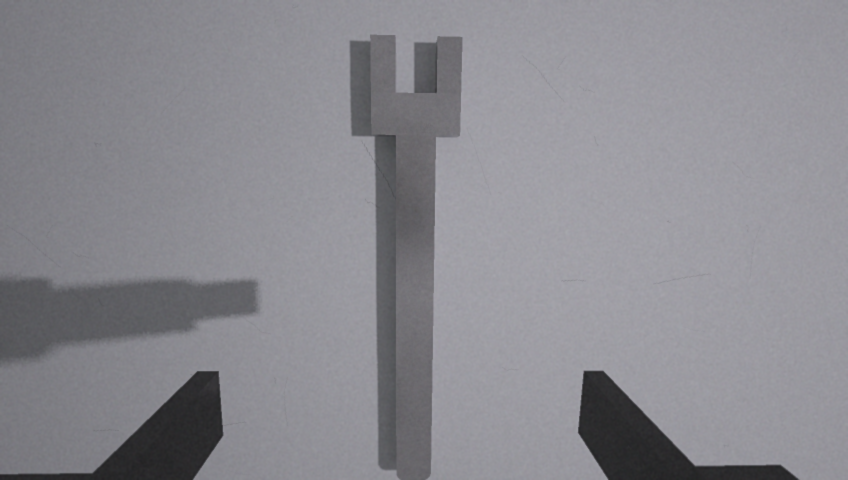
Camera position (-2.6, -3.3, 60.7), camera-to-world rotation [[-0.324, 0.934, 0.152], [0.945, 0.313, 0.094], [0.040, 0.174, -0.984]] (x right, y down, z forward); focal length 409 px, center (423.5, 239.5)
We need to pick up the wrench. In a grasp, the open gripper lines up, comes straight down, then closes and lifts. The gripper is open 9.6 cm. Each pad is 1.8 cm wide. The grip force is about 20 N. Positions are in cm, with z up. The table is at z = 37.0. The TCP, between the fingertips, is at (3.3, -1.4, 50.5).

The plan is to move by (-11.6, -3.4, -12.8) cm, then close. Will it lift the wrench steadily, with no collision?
No

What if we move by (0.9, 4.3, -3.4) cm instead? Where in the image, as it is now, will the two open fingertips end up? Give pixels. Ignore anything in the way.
(376, 401) and (635, 400)

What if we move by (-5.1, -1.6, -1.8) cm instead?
(240, 196) and (568, 201)

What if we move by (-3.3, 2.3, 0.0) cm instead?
(342, 315) and (702, 316)

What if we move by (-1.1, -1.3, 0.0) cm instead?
(184, 348) and (550, 348)

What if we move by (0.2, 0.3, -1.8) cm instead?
(256, 376) and (560, 376)

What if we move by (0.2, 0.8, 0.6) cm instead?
(240, 430) and (610, 427)

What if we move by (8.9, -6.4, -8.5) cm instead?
(125, 427) and (323, 425)

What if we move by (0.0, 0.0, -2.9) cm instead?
(261, 352) and (544, 352)
